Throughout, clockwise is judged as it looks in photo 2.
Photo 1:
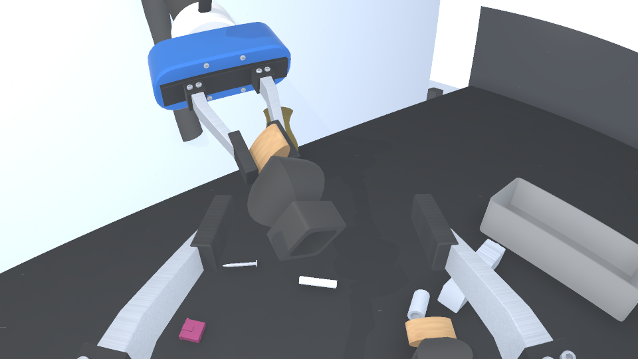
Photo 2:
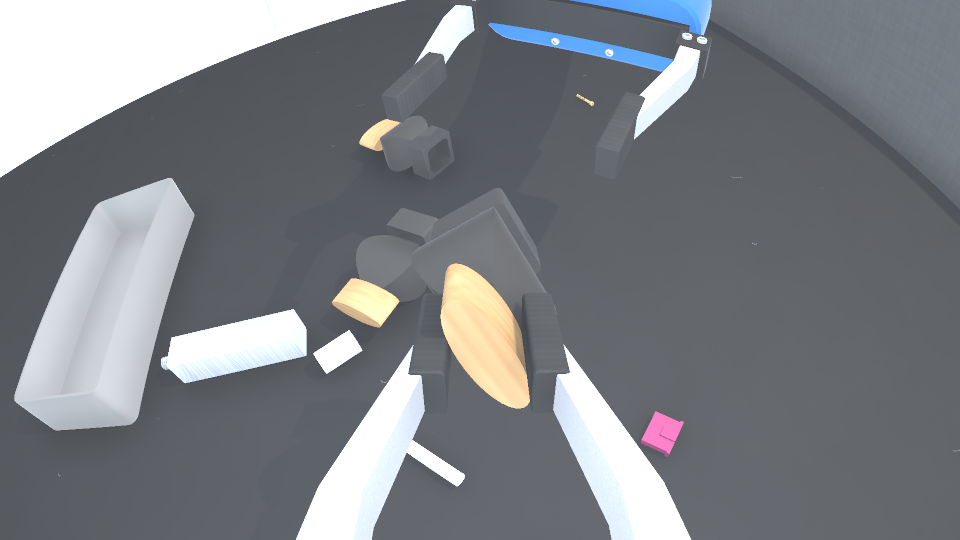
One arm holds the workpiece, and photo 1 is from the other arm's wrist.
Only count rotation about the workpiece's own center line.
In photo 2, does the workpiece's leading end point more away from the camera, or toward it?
Away

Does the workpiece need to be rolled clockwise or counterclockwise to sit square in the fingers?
Clockwise
